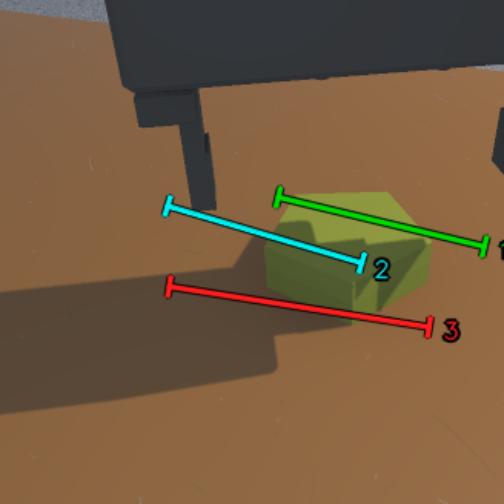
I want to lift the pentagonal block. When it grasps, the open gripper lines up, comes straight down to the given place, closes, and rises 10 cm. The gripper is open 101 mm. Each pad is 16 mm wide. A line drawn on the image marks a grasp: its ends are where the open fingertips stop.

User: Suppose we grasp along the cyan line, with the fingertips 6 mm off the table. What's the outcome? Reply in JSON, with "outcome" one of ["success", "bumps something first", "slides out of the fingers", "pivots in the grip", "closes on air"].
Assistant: {"outcome": "bumps something first"}
